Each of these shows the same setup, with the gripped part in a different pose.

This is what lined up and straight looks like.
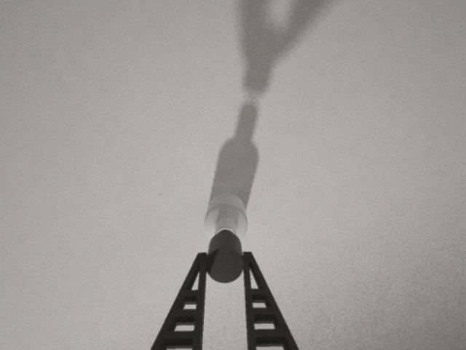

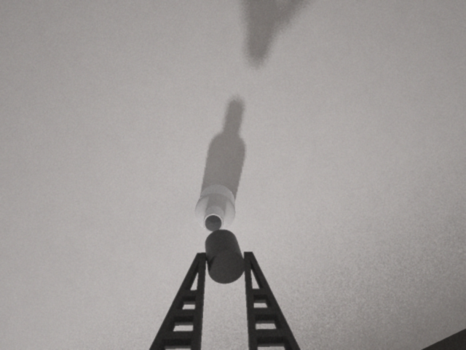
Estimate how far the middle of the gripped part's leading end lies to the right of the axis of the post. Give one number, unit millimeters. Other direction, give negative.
6
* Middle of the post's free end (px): x=213, y=223
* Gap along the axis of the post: 28 mm

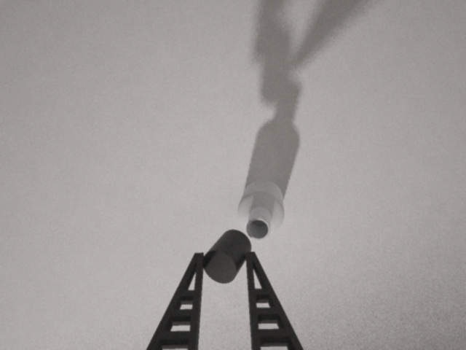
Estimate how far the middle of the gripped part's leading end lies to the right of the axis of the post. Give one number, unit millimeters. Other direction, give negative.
-9
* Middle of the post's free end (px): x=258, y=229
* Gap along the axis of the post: 5 mm

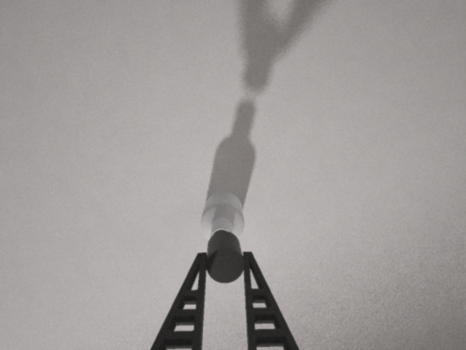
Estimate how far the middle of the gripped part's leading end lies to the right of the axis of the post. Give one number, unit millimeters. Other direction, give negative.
1
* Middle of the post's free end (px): x=221, y=238
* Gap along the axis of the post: 12 mm

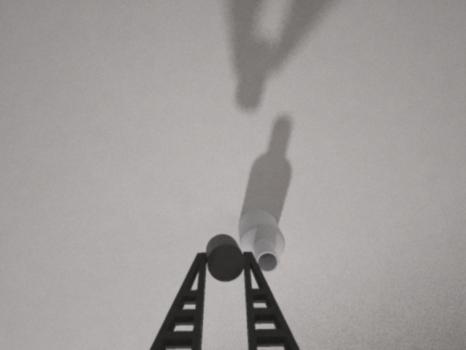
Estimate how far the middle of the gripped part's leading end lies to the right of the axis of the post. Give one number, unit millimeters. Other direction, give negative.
-23
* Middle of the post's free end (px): x=267, y=262
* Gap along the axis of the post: 4 mm

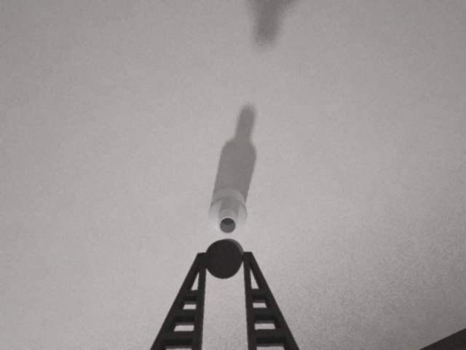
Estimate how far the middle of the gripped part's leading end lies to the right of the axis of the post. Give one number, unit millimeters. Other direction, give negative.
0
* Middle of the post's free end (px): x=227, y=225
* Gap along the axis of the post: 38 mm

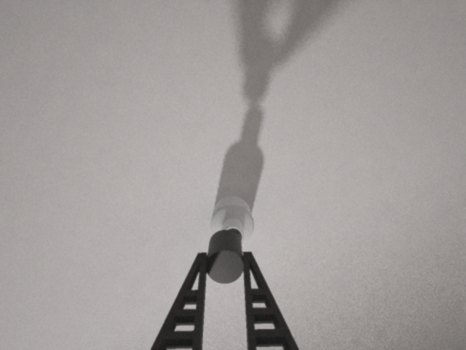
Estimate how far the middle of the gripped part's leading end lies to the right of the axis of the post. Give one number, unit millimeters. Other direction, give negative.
-4
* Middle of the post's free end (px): x=232, y=237
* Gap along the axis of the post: 12 mm

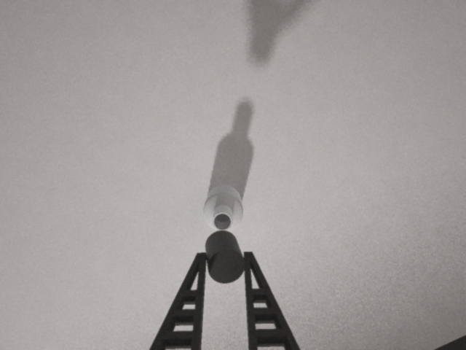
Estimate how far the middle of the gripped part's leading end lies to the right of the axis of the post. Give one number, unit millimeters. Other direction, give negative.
0
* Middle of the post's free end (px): x=222, y=221
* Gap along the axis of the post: 30 mm
